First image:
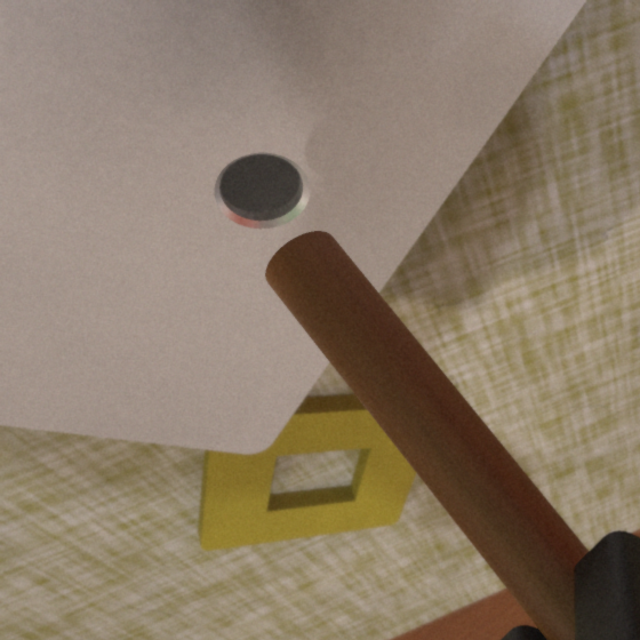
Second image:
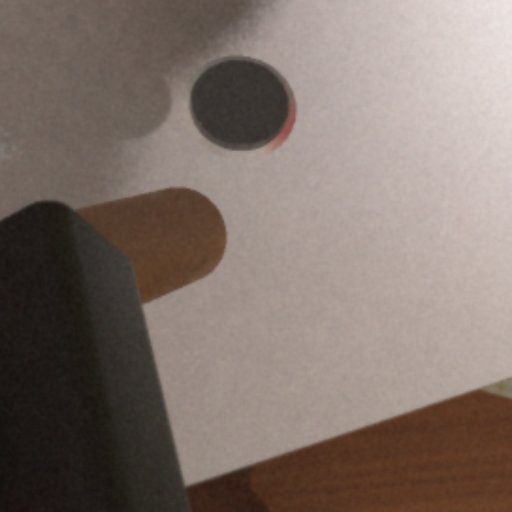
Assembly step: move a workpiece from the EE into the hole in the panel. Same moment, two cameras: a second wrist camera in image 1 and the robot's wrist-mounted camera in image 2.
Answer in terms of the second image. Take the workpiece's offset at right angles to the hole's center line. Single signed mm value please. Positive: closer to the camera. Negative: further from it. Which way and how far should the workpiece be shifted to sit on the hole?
6
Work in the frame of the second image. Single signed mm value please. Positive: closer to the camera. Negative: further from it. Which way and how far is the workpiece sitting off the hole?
-6
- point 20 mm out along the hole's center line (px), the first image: (293, 287)
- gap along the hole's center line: 22 mm
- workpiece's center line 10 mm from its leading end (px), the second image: (148, 245)
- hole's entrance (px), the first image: (263, 192)
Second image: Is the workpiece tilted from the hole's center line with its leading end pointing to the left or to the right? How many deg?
15° right
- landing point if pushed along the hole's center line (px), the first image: (265, 152)
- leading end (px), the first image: (301, 260)
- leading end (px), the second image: (179, 234)
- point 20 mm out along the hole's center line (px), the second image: (223, 181)
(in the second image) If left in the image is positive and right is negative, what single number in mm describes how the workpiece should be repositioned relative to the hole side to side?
-3 mm
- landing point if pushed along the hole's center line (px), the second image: (201, 147)
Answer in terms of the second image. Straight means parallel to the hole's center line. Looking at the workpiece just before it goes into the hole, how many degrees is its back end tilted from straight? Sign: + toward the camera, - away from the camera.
+18°
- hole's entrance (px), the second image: (238, 108)
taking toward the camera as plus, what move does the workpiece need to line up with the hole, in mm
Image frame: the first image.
-6 mm
